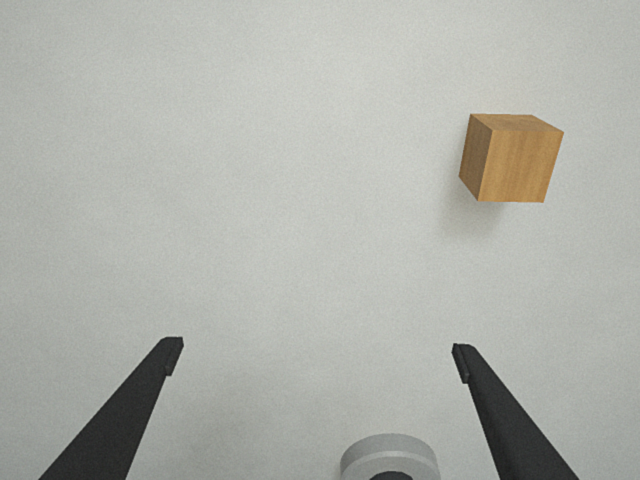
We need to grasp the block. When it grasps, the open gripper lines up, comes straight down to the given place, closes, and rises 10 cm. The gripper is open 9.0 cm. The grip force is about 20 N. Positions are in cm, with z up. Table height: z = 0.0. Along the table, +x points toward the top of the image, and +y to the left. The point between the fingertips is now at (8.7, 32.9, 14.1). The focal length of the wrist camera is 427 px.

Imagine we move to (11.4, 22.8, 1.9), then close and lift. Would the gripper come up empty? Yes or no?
No

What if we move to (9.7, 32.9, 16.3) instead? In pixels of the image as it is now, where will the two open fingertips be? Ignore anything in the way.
(155, 367) and (477, 375)

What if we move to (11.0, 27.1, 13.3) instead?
(358, 272) and (634, 279)
